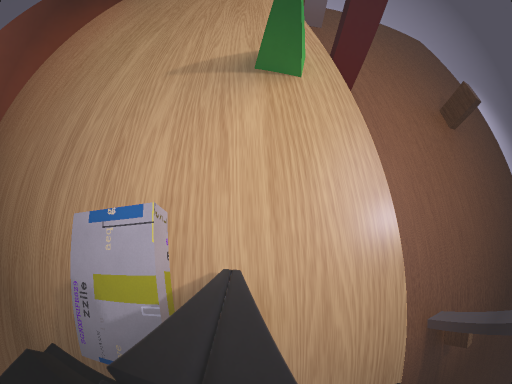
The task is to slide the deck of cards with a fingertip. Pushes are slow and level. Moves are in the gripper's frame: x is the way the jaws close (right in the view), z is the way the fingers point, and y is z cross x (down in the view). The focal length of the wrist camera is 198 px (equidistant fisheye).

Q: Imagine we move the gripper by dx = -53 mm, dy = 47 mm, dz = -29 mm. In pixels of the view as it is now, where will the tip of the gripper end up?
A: [137, 350]

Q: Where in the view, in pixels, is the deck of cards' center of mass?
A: [116, 289]

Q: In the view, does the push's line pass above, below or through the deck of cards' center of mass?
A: Below it

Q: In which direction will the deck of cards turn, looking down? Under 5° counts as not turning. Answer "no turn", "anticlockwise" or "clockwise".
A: clockwise

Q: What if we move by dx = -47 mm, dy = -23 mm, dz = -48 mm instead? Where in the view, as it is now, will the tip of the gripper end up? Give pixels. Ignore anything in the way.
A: [78, 266]

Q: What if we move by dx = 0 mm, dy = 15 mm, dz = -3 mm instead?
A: [231, 298]
